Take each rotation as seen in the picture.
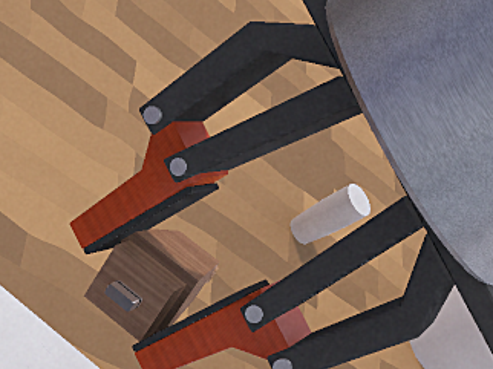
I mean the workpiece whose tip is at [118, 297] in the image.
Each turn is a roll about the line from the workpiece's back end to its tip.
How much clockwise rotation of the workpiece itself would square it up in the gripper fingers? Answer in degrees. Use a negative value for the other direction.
26
